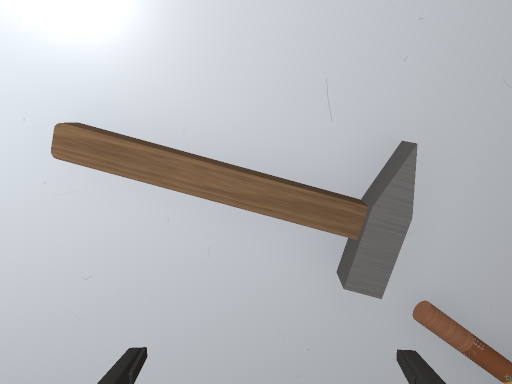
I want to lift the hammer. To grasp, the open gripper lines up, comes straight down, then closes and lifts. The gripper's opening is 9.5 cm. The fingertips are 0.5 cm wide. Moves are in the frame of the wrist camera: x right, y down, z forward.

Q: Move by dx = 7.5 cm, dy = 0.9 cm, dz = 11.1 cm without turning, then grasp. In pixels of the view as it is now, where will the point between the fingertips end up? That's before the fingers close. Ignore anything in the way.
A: (373, 294)

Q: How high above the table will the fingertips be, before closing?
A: 1.5 cm

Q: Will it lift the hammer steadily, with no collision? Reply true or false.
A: false
